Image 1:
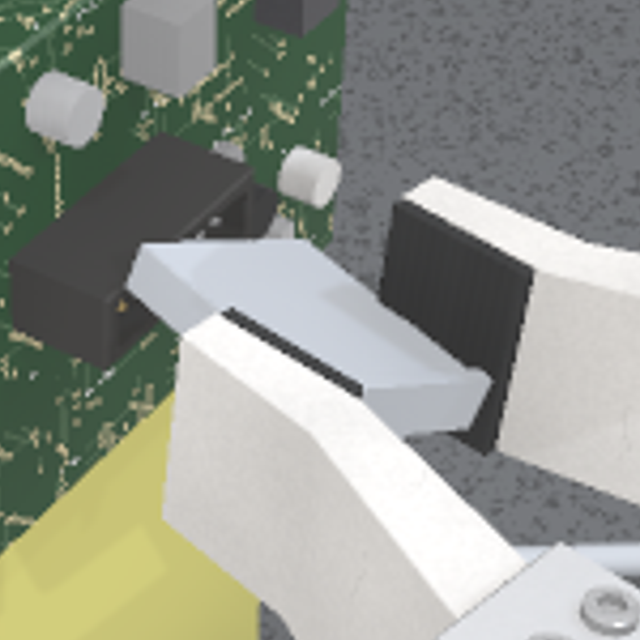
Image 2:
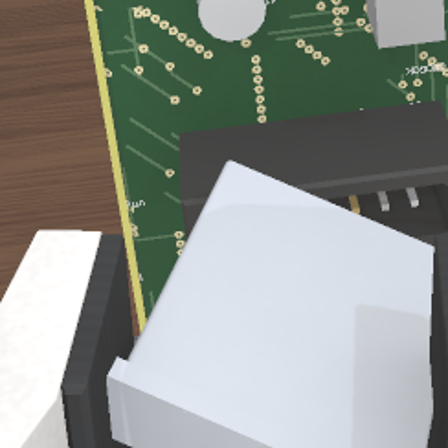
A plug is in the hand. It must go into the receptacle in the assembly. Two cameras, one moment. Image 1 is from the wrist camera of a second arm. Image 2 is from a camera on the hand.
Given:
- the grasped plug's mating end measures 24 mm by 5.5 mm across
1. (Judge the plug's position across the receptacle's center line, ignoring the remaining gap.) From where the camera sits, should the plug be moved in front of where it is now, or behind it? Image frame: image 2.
behind
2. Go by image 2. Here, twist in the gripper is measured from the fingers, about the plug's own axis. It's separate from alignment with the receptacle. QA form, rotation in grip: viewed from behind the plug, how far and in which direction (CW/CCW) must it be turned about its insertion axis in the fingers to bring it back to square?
19° CCW
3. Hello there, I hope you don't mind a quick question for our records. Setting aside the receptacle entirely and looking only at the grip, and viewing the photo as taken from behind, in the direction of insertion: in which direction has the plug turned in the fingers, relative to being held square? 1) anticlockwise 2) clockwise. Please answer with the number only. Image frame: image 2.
2
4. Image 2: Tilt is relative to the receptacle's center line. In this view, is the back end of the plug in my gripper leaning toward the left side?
Yes
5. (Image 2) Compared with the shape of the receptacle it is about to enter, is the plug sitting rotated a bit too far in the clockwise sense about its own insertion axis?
Yes
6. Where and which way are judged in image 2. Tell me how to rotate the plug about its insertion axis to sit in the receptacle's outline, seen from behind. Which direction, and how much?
Counterclockwise, 24 degrees
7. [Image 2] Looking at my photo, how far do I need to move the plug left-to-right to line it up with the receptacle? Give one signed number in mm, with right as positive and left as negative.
-0.6 mm
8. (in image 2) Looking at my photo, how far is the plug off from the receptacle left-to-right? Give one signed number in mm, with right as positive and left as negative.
+0.6 mm
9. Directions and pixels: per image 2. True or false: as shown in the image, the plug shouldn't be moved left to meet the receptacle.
False
